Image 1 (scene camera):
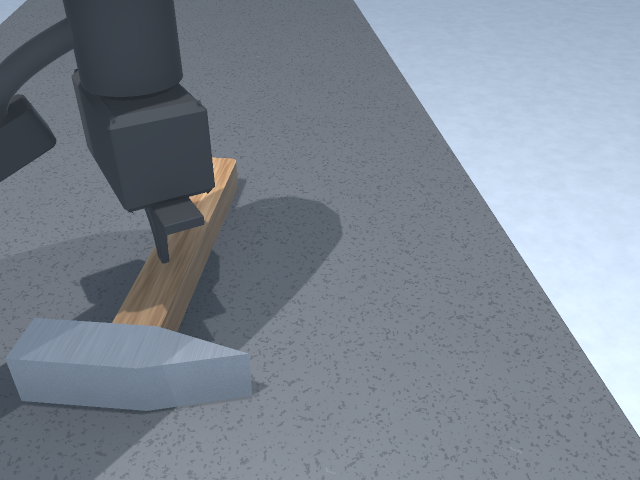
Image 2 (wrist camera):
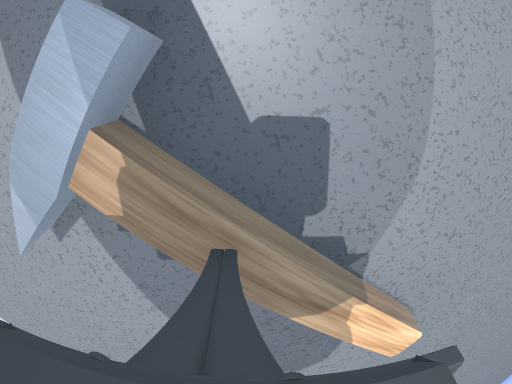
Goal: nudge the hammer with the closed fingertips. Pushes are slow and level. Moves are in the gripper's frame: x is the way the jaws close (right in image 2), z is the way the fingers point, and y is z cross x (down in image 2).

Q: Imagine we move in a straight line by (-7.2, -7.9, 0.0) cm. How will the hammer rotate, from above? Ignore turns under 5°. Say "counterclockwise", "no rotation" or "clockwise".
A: counterclockwise

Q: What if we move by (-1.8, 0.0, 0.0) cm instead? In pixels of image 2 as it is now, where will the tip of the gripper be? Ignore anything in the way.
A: (178, 250)

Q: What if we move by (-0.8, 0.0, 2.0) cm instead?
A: (211, 226)

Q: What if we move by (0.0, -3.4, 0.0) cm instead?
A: (221, 169)

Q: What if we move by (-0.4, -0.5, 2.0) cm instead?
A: (219, 217)

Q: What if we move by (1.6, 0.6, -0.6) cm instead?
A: (265, 275)

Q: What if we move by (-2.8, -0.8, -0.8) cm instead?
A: (145, 244)
